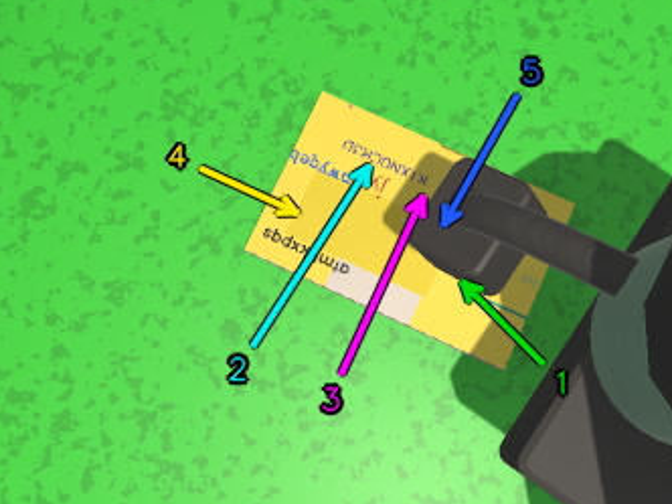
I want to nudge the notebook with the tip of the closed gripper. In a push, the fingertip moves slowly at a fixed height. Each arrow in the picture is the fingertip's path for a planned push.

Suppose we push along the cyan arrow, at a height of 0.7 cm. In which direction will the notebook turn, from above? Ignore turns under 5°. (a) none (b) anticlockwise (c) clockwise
c
